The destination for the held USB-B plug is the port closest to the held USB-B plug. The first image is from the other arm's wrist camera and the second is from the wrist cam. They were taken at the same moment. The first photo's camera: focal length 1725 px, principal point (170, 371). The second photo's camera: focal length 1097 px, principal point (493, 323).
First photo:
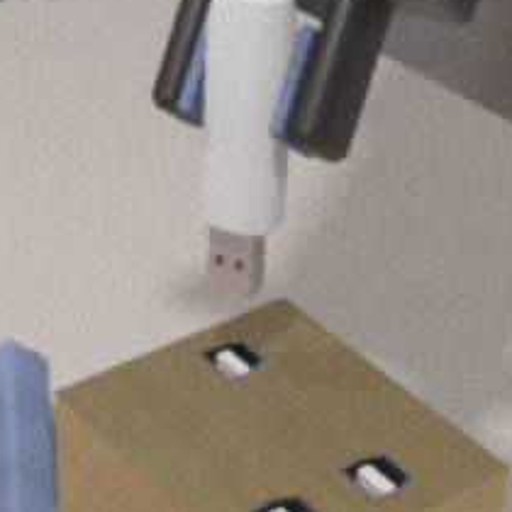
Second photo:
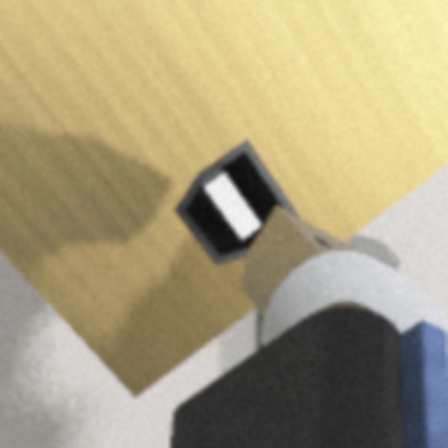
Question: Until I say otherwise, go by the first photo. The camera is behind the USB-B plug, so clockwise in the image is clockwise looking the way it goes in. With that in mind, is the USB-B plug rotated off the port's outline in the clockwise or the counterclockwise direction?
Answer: It's rotated off in the counterclockwise direction.
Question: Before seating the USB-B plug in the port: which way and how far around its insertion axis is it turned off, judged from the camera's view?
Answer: counterclockwise 25°
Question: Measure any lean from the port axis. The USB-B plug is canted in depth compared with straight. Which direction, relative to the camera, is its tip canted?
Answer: Toward the camera
